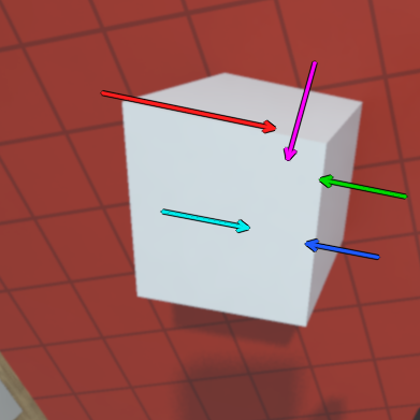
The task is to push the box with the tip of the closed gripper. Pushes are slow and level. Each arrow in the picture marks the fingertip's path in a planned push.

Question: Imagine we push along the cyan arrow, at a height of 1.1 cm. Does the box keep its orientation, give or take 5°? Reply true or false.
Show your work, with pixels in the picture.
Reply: The push goes from [163, 211] to [247, 227].
In the picture, it goes mostly right.
The center of mass is at [261, 188]. Projected to the push's height, it's at [282, 168].
The push's line passes below the center of mass.
Pushing right, below the center of mass, turns it counterclockwise.
Answer: false
